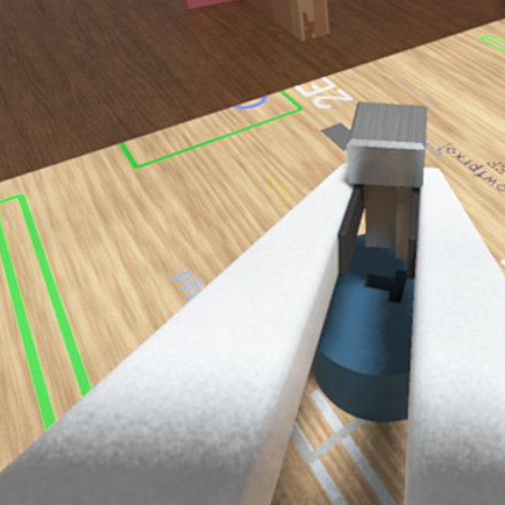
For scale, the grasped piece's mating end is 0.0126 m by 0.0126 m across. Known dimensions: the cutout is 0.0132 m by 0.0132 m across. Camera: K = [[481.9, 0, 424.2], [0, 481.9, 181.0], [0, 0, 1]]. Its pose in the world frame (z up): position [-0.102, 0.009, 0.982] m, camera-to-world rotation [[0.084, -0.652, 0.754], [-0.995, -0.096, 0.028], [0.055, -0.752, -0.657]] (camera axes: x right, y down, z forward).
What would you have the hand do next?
Twist the grasped piece 9 deg clockwise, as seen from its tail end. Move the grasped piece 1 mm left and 4 mm away from the camera. Then push it straight in.

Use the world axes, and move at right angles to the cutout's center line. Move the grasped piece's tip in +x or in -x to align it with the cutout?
+x

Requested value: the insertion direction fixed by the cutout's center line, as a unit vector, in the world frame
[0.00, 0.00, -1.00]

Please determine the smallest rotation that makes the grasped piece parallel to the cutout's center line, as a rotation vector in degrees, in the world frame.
[0, 0, 0]

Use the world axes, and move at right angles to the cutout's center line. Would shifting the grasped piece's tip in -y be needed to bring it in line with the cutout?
no
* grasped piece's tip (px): (388, 241)
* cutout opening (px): (385, 283)
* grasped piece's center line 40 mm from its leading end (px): (389, 128)
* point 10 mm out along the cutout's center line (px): (385, 264)
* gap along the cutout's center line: 25 mm
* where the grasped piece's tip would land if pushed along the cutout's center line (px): (388, 293)
